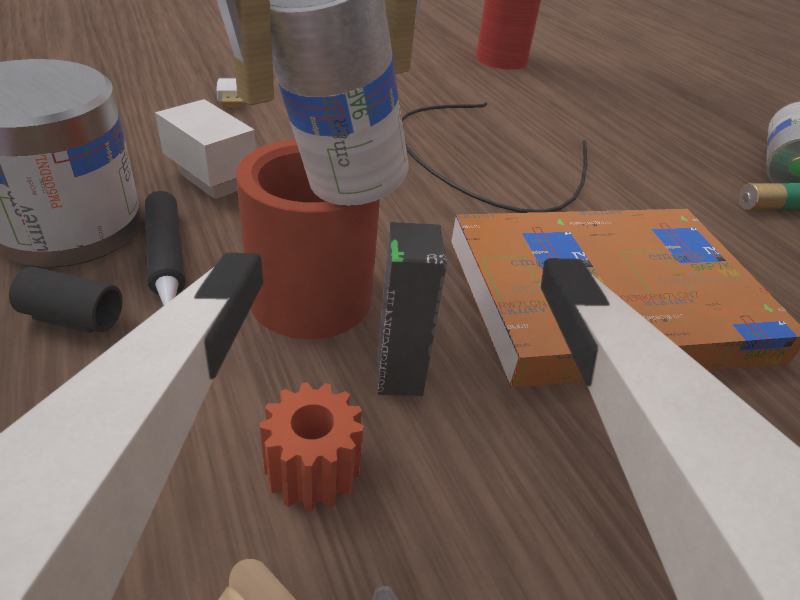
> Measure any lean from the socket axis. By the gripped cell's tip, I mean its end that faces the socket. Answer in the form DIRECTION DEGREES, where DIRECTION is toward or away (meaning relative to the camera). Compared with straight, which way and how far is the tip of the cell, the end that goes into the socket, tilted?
away 9
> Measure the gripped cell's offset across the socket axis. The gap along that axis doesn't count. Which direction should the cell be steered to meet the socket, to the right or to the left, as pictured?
It should be steered to the left.
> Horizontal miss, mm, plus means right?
16.1 mm
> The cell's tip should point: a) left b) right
a
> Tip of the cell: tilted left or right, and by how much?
Right by 13°
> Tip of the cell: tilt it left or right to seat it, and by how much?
Left by 13°
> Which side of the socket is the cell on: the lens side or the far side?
the lens side
